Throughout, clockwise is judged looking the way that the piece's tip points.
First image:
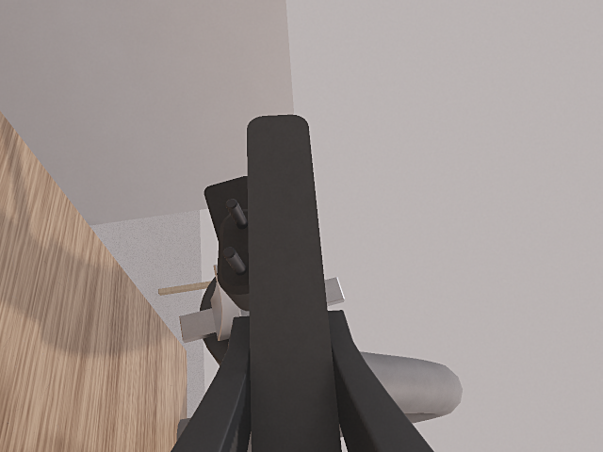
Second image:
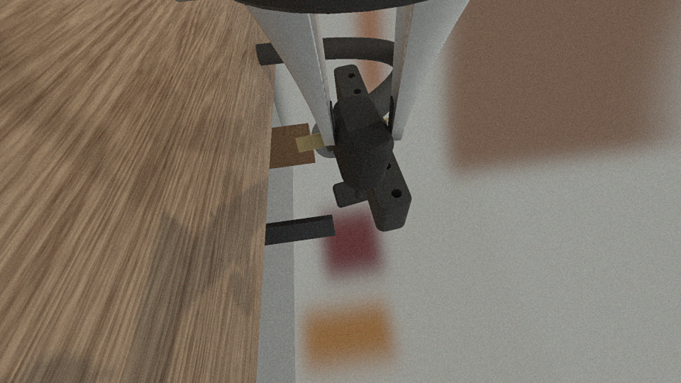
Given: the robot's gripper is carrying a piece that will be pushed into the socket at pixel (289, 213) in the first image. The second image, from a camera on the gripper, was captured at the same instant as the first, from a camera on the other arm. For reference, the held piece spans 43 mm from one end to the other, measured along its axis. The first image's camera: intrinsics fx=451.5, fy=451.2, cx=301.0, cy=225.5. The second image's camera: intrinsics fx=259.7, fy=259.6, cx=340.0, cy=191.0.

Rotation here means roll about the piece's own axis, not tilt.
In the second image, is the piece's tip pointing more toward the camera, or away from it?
away
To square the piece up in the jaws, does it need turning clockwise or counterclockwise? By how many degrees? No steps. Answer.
clockwise, 13.6°
